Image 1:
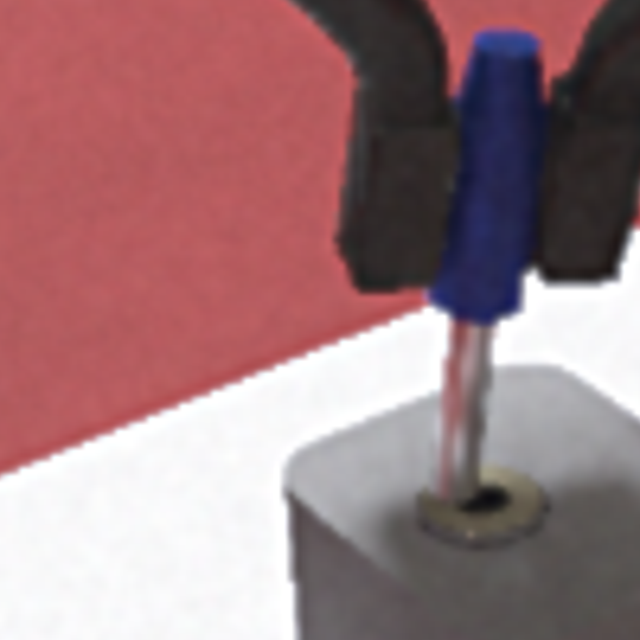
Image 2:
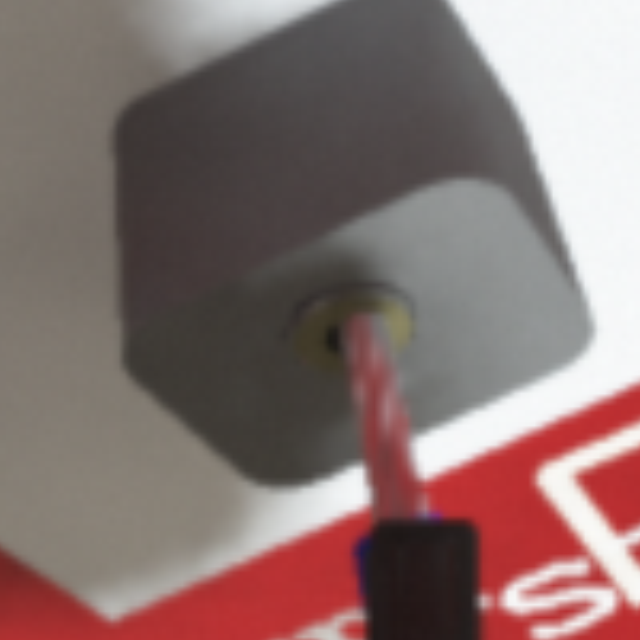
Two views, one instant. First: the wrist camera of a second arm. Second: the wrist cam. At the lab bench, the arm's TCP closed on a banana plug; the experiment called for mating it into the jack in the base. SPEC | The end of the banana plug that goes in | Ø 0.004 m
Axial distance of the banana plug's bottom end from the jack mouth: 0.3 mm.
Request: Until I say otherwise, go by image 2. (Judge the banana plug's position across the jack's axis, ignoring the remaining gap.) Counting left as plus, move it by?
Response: 0.9 mm

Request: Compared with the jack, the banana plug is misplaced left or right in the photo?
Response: Right

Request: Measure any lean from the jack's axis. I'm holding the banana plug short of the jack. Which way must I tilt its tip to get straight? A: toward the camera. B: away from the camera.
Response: B

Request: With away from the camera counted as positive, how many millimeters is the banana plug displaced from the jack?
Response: -2.1 mm

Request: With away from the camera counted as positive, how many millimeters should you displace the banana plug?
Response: 2.1 mm

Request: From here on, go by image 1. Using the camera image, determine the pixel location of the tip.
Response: (452, 494)

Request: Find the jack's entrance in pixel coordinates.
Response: (481, 498)

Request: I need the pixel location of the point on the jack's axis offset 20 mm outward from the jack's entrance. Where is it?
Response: (473, 286)

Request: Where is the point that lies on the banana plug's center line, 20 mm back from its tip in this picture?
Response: (478, 278)

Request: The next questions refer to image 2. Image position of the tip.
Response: (362, 320)

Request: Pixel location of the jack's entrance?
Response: (353, 335)

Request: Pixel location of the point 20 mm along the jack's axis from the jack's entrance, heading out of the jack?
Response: (397, 564)

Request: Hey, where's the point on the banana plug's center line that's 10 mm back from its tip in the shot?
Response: (384, 436)

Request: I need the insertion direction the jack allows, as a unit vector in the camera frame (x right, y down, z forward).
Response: [-0.22, -0.61, 0.76]

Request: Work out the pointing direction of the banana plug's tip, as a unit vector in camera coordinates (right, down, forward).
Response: [-0.22, -0.71, 0.66]

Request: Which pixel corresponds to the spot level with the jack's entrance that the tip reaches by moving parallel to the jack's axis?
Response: (361, 317)

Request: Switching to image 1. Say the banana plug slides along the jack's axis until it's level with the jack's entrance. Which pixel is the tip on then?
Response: (452, 497)

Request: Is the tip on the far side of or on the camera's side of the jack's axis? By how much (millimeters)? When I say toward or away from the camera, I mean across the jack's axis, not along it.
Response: 0.4 mm to the far side
